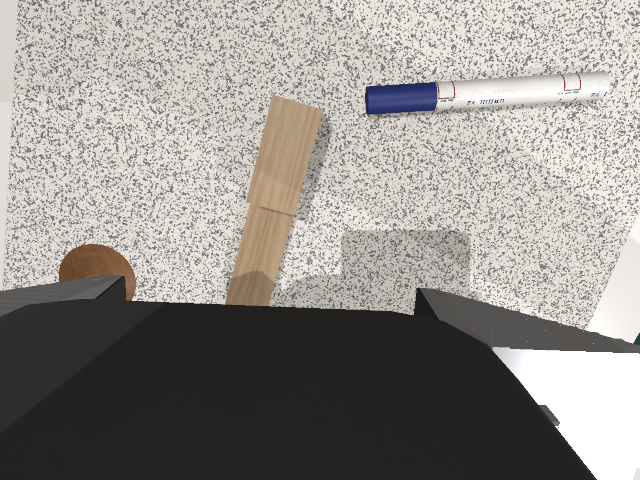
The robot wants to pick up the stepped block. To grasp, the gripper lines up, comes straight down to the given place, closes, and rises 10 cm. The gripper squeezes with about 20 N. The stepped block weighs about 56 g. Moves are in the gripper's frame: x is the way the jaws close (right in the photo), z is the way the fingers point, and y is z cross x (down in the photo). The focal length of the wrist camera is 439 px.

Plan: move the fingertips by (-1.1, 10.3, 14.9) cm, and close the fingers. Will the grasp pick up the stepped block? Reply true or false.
false
